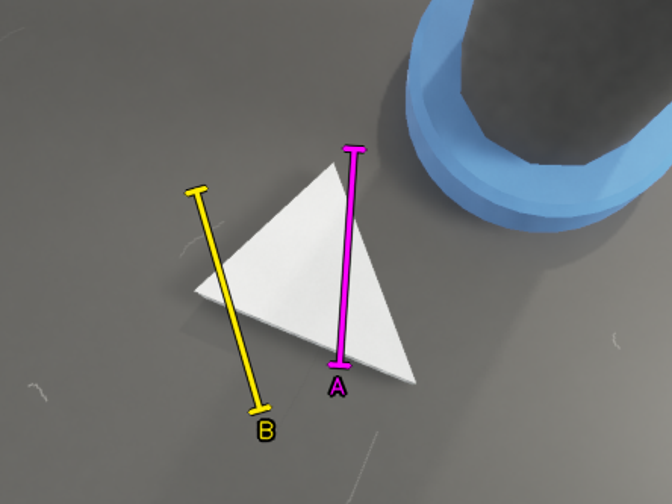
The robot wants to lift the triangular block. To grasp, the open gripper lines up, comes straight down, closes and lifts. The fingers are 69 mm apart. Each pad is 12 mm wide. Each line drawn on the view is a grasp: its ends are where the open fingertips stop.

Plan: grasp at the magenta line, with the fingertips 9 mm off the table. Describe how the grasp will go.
It's held firmly, and lifts cleanly.
